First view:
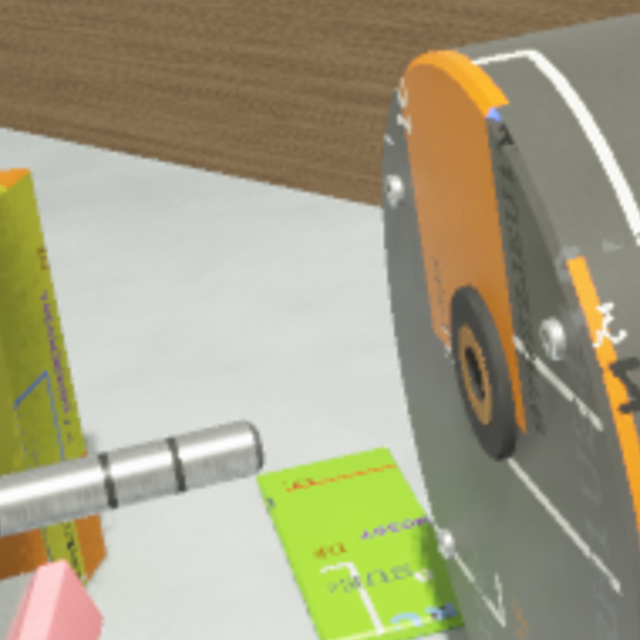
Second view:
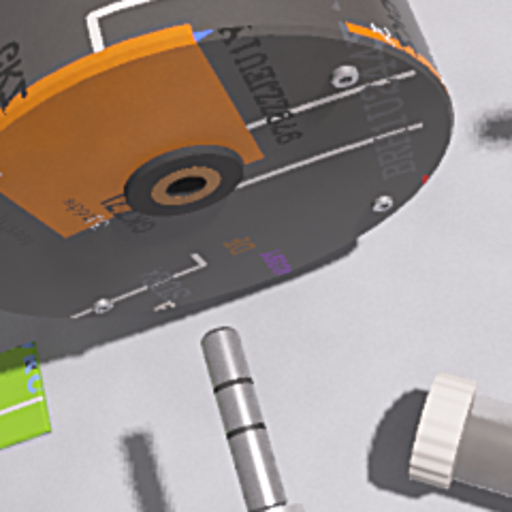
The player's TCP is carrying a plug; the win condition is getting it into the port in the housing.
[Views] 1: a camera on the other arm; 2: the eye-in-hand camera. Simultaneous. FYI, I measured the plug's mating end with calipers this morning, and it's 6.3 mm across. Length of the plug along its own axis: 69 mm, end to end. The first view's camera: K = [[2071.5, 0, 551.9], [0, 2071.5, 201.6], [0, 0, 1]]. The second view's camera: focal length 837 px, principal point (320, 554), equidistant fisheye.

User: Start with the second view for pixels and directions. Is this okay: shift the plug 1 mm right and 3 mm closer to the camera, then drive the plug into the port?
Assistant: Yes. It's already straight, so go ahead.
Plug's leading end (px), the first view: (259, 444)
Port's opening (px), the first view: (475, 374)
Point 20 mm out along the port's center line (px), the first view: (303, 415)
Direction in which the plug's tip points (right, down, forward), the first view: [0.94, -0.20, 0.28]
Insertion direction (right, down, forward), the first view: [0.94, -0.20, 0.28]
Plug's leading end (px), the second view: (217, 332)
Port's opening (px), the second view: (186, 186)
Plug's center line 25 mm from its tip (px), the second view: (260, 482)
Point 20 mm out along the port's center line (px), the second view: (216, 293)
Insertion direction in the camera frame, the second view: [-0.28, -0.96, 0.04]
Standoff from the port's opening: 25 mm
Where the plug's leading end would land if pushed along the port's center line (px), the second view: (180, 198)
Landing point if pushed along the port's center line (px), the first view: (473, 393)
